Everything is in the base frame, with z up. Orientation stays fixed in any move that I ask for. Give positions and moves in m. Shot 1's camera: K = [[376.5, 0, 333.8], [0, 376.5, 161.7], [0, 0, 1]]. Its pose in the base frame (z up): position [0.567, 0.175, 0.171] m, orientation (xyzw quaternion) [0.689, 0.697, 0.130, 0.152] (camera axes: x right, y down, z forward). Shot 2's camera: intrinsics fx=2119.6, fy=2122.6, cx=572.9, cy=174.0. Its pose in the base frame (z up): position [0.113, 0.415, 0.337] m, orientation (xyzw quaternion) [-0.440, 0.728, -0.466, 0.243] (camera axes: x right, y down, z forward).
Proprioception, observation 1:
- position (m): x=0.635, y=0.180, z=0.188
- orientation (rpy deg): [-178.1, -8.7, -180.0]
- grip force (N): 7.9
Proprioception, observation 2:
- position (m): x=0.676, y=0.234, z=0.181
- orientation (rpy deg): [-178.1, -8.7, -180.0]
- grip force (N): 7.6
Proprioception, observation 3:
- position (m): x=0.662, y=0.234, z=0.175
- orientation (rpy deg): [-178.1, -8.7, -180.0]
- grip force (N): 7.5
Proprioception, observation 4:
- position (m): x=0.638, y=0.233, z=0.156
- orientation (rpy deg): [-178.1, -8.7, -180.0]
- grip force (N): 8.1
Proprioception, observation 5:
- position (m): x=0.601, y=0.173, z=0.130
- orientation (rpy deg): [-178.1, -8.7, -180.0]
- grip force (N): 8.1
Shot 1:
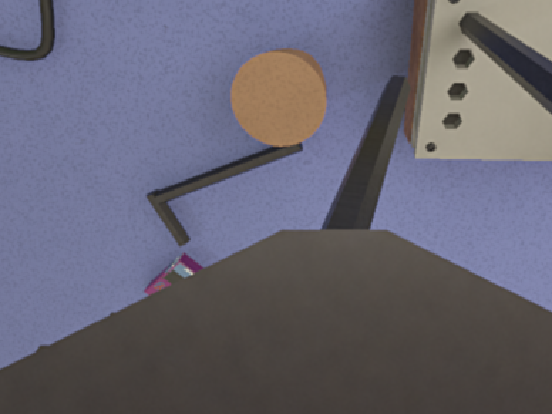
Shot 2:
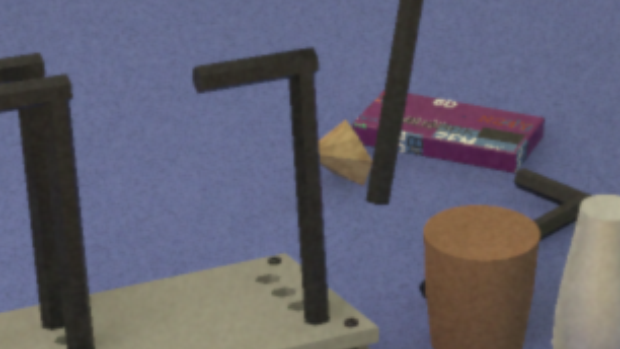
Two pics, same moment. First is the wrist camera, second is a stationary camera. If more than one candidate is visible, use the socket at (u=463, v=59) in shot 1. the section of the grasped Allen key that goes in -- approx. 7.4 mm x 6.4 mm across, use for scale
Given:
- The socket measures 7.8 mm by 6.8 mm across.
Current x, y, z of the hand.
x=0.601, y=0.173, z=0.130

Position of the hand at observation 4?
x=0.638, y=0.233, z=0.156

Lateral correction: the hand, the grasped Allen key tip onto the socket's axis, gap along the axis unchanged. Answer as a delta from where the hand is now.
x=-0.001, y=0.025, z=0.000

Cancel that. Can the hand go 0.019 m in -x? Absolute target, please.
x=0.582, y=0.173, z=0.130
